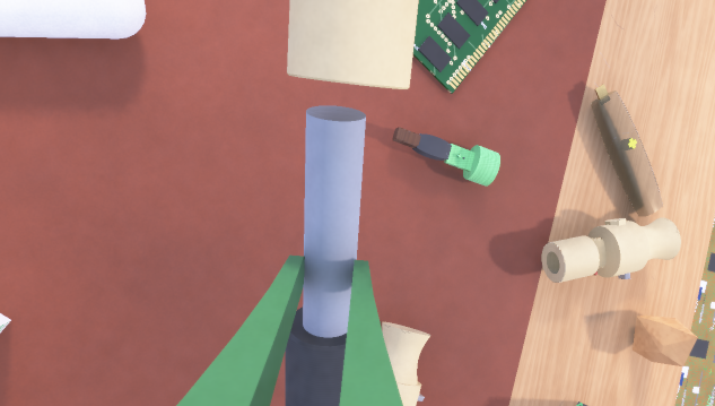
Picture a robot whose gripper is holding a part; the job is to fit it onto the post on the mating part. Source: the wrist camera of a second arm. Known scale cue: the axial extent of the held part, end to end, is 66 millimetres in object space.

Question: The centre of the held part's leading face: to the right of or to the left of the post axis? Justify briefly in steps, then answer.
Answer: Leading end at (348, 82), post at (336, 113)
Gap along the axis ≈ 6.4 mm
Pushed straight on, it lands at (346, 122)
Its miss has a component of 11.1 px to the right
Scale that way ≈ 6.07 px/mm
Offset = 11.1 / 6.07 = 1.8 mm
Answer: right
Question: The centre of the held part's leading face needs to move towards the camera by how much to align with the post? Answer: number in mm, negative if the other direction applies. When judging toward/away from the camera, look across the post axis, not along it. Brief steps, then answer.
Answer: Leading end at (348, 82), post at (336, 113)
Gap along the axis ≈ 6.4 mm
Pushed straight on, it lands at (346, 122)
Its miss has a component of 8.8 px nearer to the camera
Scale that way ≈ 1.57 px/mm
Offset = 8.8 / 1.57 = 5.6 mm
Answer: -5.6
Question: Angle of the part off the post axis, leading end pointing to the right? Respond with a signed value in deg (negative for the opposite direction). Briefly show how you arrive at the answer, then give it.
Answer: Leading end at (348, 82)
10 mm back along its center line: (354, 13)
If it were straight, that would be at (352, 13)
The difference has a component of 1.7 px to the right
At about 6.71 px/mm, that's 1.7 / 6.71 = 0.3 mm
Its rear end leans asin(0.3 / 10) = 2° that way, so its leading end points to the left
Answer: -2
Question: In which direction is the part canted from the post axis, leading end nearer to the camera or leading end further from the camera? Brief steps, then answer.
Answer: Leading end at (348, 82)
10 mm back along its center line: (354, 13)
If it were straight, that would be at (352, 13)
The difference has a component of 1.2 px further from the camera
At about 0.7 px/mm, that's 1.2 / 0.7 = 1.7 mm
Its rear end leans asin(1.7 / 10) = 10° that way, so its leading end points nearer to the camera
Answer: nearer
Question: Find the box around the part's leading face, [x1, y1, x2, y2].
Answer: [286, 74, 408, 89]
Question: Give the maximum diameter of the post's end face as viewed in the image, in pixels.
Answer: 60 px
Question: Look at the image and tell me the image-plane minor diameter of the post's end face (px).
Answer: 15 px
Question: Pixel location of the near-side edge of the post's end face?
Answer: (335, 121)
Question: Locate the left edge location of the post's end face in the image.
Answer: (306, 110)
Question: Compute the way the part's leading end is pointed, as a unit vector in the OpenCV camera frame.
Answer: [-0.12, 0.94, 0.32]
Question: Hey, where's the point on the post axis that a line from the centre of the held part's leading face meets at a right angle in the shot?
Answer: (337, 74)
